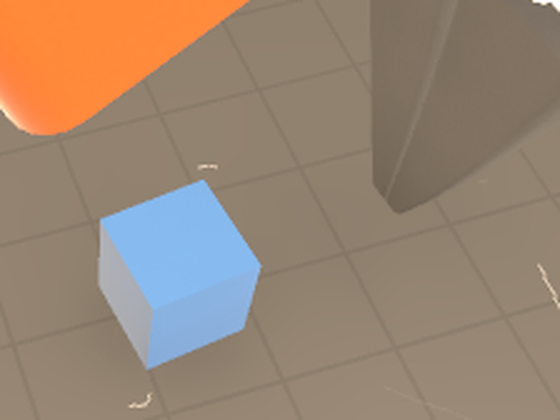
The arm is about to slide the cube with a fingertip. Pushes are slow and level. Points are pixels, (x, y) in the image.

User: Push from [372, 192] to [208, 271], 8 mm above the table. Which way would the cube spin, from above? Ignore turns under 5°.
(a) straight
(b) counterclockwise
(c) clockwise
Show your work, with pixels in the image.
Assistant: In the image, it goes mostly left.
The center of mass is at [174, 276]. Projected to the push's height, it's at [172, 288].
The push's line passes through the center of mass.
Pushing left, through the center of mass, slides it with almost no turn.
Answer: a
